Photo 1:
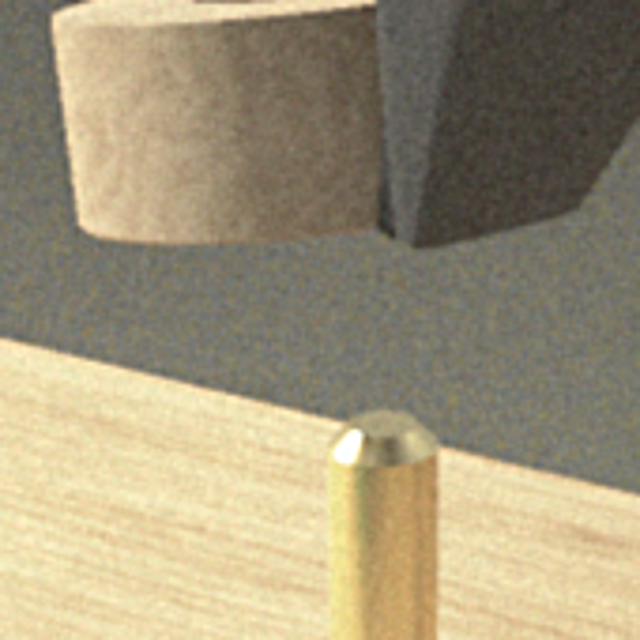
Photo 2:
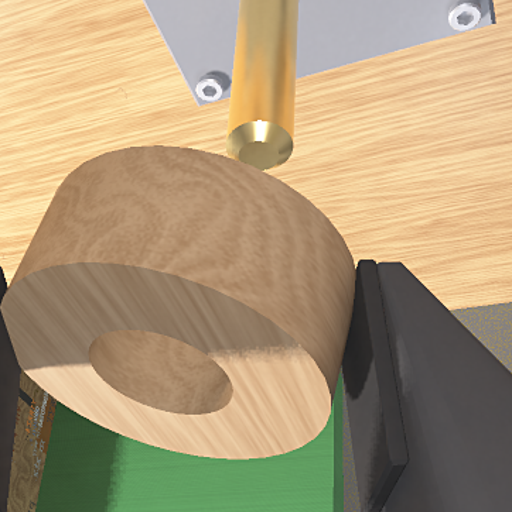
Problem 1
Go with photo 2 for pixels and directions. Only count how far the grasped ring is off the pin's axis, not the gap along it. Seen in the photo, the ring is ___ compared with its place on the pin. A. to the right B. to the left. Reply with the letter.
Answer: B
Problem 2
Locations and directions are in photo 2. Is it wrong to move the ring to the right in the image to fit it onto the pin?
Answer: No
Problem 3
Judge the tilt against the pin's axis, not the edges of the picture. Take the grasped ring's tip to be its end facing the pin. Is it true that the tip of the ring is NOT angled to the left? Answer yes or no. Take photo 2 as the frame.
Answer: yes
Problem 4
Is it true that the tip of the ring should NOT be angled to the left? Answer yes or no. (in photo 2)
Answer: no
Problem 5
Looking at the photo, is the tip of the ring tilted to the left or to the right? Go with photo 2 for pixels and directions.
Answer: To the right.
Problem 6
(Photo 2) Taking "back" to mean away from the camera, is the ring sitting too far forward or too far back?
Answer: too far back
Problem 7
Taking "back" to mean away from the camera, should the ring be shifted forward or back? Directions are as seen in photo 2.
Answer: forward
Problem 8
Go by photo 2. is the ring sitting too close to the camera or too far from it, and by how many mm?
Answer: too far from the camera, 1.3 mm
